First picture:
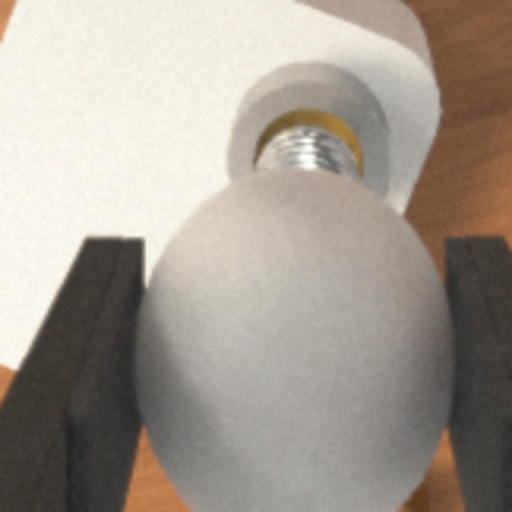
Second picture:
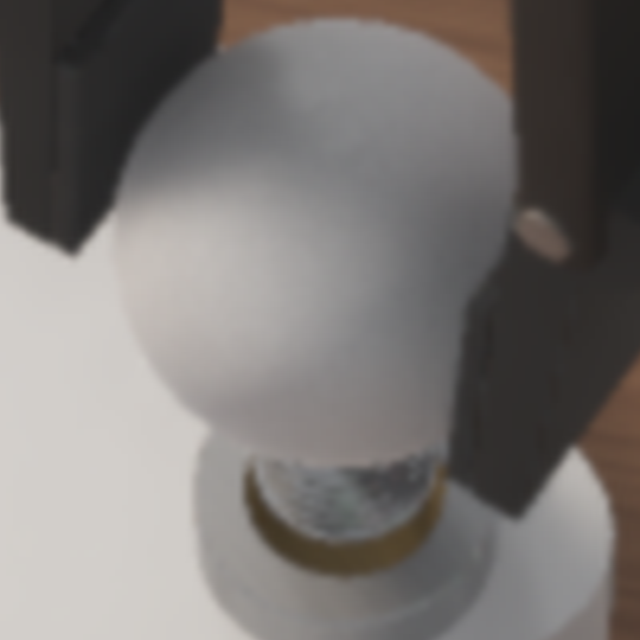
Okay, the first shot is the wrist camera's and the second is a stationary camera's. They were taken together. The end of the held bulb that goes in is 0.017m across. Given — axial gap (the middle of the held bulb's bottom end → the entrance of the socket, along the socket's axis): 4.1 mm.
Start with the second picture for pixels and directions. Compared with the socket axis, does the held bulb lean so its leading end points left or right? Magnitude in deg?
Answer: 0.0°
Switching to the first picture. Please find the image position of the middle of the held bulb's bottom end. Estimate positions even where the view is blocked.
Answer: (307, 174)
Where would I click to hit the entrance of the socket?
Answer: (308, 163)
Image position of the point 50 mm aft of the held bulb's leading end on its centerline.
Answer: (289, 414)
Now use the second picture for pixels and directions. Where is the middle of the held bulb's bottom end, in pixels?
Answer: (345, 462)
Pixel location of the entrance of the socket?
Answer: (344, 487)
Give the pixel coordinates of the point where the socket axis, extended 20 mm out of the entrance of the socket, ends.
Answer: (340, 379)
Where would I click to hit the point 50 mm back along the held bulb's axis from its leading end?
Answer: (333, 175)
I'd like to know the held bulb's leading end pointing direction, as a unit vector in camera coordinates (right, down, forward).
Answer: [0.03, 0.49, 0.87]
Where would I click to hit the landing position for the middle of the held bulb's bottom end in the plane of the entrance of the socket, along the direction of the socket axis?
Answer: (346, 484)
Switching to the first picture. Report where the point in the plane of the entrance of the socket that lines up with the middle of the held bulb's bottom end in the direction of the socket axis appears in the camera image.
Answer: (308, 161)
